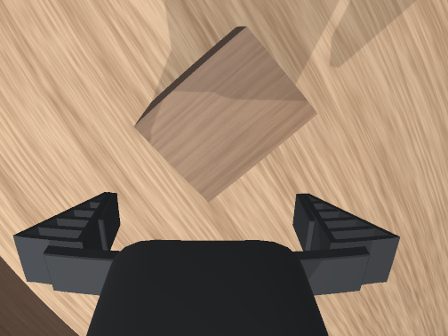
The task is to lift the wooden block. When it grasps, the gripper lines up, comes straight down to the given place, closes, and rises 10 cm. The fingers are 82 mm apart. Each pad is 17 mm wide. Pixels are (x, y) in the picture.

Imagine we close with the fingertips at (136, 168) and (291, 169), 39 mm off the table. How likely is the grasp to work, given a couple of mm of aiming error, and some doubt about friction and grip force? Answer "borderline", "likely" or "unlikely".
unlikely
